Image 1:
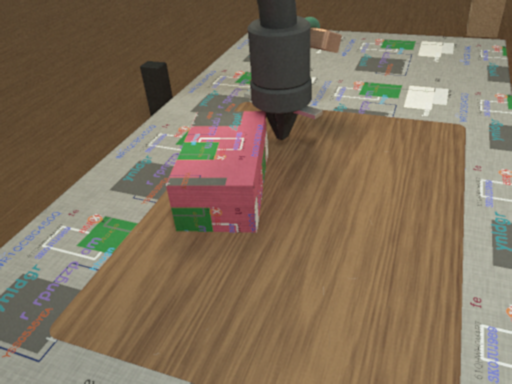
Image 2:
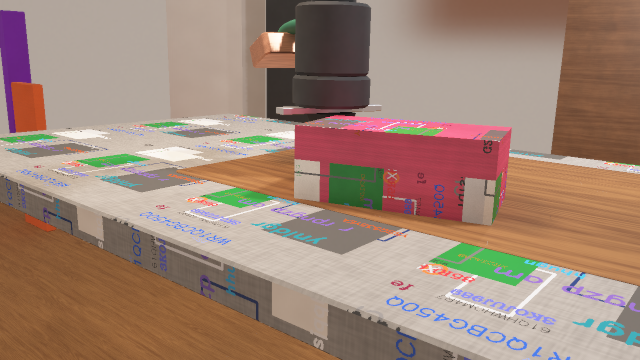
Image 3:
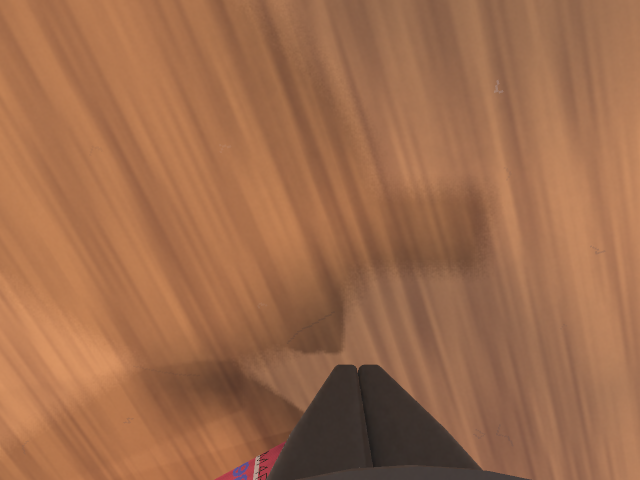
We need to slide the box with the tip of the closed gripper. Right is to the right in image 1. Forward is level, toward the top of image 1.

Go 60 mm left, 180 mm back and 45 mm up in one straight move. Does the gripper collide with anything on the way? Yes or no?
Yes
